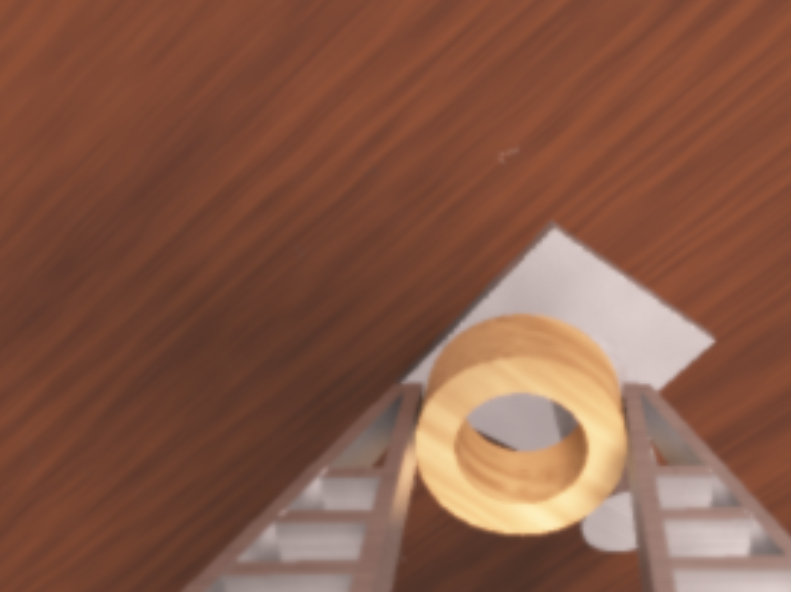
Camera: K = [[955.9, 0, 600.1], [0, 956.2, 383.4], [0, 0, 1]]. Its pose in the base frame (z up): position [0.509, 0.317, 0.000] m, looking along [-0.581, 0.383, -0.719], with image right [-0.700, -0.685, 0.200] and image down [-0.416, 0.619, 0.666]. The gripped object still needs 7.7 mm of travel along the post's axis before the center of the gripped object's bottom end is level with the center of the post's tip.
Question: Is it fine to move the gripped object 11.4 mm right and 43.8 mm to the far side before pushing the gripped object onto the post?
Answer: No. Swing the gripped object's back end 6° right and 14° to the far side, pivoting on its leading end. Then make that move, and push it straight on.
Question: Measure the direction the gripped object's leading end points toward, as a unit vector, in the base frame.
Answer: [-0.26, 0.06, -0.96]
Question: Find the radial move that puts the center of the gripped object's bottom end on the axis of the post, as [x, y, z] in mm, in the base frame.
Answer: [-41.9, 17.0, 0.0]
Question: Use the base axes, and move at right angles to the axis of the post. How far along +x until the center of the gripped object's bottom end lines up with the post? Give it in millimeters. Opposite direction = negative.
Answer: -41.9
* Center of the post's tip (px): [628, 522]
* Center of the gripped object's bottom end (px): [523, 400]
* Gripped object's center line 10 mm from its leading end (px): [522, 438]
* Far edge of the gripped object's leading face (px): [542, 478]
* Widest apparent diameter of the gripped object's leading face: 194 px
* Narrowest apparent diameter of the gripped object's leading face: 166 px
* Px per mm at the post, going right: 5.5
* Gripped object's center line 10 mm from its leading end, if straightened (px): [534, 449]
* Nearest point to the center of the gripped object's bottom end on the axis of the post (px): [637, 555]
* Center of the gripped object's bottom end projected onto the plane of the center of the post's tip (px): [516, 365]
